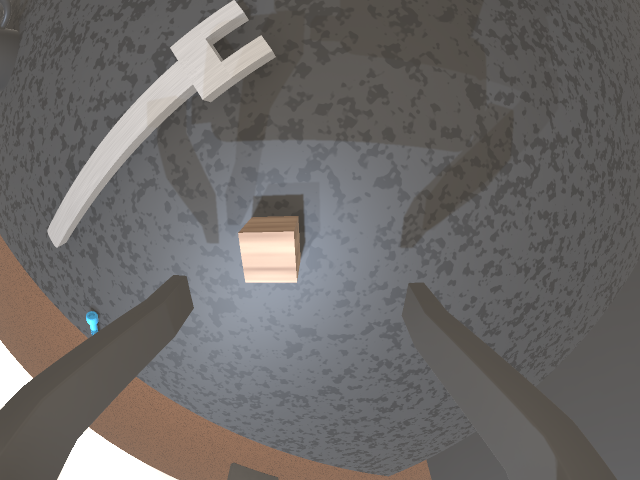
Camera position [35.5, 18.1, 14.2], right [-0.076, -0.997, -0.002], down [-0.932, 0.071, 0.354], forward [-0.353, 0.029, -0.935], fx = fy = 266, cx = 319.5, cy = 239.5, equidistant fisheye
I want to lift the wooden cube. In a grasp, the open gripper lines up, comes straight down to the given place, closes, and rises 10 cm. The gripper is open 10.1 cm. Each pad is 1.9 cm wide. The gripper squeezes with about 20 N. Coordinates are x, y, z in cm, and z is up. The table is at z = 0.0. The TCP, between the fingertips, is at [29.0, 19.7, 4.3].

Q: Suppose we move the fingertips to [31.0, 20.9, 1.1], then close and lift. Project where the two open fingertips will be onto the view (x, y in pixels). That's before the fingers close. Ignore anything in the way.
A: [187, 232] and [369, 236]

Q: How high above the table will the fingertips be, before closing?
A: 1.1 cm

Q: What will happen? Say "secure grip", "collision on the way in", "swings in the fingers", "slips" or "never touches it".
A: secure grip
